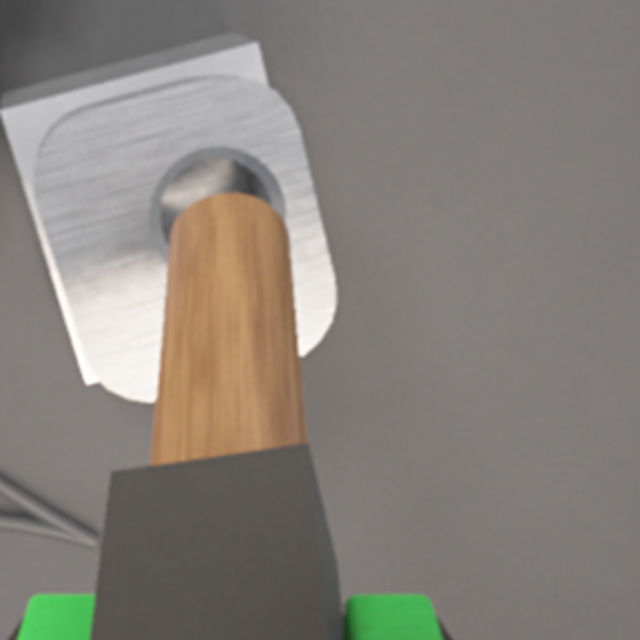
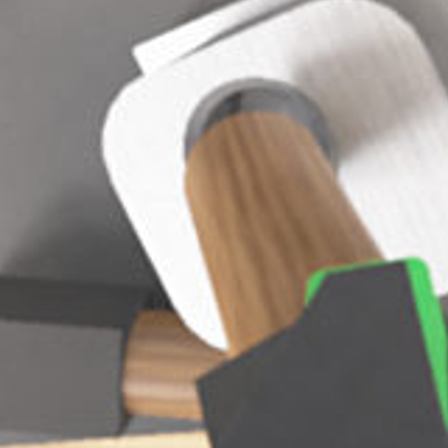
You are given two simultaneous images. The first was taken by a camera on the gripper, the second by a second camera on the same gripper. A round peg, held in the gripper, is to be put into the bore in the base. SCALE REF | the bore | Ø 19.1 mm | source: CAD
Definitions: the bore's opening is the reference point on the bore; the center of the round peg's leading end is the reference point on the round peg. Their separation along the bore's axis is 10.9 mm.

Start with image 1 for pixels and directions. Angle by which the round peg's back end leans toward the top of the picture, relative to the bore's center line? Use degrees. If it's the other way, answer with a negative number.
-26
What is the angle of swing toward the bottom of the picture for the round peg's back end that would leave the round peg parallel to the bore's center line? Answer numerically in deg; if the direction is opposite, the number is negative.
-26
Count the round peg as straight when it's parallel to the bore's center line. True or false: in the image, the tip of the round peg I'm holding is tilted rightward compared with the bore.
True
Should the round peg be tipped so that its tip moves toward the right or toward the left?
Its tip should move toward the left.
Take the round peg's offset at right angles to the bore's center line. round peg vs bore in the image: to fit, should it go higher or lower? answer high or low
high
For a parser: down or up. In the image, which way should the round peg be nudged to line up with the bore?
up
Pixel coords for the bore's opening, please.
(218, 216)
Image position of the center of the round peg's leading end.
(229, 243)
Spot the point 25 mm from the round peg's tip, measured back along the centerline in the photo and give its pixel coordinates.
(229, 352)
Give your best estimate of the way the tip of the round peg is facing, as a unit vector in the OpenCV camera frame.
[0.00, -0.63, 0.78]
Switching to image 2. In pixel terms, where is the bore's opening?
(259, 155)
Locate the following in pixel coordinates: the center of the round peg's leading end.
(254, 178)
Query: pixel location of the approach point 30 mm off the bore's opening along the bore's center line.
(182, 233)
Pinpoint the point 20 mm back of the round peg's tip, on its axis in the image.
(283, 245)
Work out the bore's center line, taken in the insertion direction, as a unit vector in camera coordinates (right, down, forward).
[0.17, -0.22, 0.96]
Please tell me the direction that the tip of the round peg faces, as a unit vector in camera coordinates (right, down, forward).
[-0.30, -0.29, 0.91]
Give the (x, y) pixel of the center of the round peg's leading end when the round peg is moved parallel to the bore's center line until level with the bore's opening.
(277, 153)
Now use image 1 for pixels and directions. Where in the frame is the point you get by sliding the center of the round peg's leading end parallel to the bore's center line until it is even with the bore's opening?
(218, 232)
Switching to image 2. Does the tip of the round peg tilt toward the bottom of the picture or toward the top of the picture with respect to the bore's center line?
up
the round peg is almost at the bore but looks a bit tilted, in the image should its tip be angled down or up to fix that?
its tip should be angled down.
